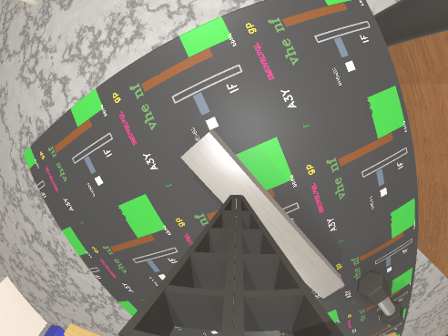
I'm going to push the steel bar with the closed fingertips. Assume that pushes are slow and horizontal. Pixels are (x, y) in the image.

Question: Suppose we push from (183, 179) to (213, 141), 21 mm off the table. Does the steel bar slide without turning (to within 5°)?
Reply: No.

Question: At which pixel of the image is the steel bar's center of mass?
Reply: (279, 233)

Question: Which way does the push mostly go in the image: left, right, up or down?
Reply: up
